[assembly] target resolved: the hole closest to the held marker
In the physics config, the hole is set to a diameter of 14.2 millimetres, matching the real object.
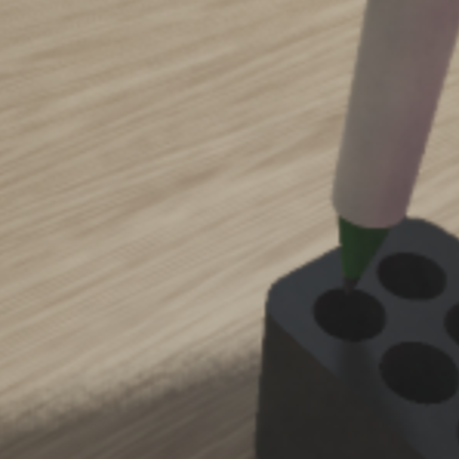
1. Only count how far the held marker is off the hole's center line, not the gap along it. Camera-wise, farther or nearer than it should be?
Farther

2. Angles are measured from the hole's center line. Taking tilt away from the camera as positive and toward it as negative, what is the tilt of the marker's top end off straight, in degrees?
-3°

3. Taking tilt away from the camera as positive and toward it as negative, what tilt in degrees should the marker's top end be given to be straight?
+3°

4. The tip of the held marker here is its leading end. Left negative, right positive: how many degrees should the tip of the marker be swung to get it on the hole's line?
2°
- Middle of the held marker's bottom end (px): (347, 292)
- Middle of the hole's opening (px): (349, 313)
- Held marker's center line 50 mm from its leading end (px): (402, 59)
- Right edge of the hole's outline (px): (386, 320)
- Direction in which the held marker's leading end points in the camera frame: [-0.02, 0.70, 0.72]

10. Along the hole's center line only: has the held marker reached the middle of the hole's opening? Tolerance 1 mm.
No
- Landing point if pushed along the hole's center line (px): (345, 304)
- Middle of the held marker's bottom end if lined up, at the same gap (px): (351, 301)
